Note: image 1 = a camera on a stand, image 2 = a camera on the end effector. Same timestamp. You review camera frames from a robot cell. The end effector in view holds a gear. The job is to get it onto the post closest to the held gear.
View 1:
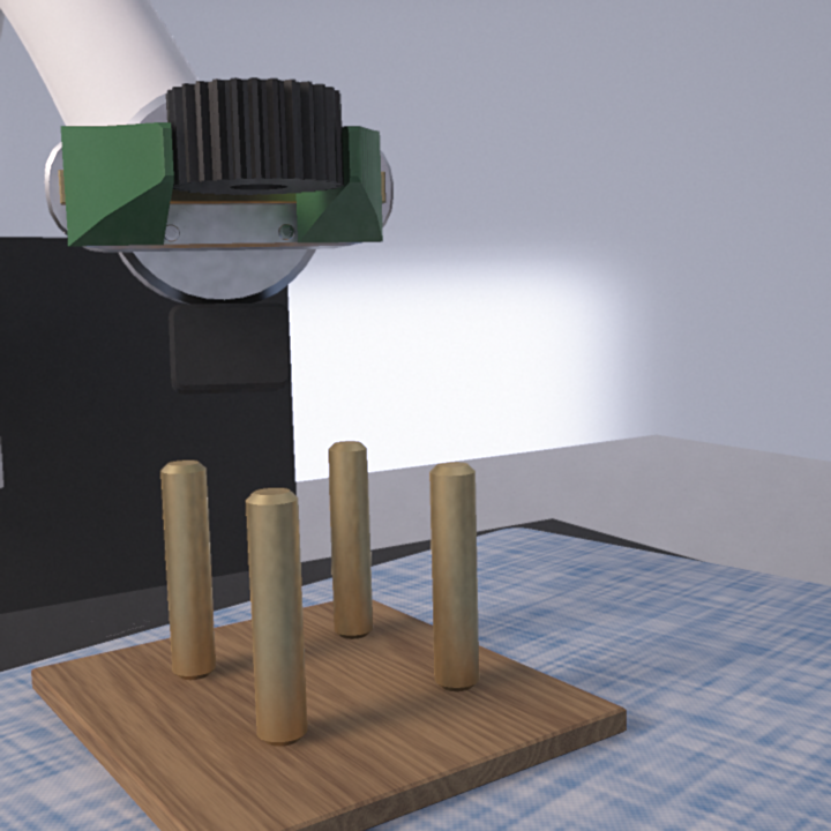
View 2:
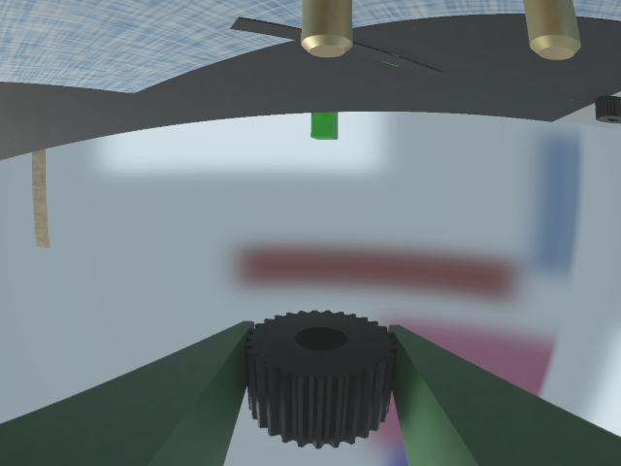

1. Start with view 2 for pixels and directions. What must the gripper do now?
It's lined up and straight, so slide it straight on.
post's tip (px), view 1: (271, 491)
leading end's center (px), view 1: (258, 187)
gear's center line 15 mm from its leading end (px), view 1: (255, 120)
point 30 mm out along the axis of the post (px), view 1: (266, 366)
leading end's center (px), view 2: (321, 338)
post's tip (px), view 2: (326, 51)
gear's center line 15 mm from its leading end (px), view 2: (319, 385)
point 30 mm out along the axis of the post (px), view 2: (325, 173)
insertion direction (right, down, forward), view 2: [0.02, -0.99, -0.16]
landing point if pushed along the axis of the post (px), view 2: (326, 51)
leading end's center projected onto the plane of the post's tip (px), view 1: (271, 491)
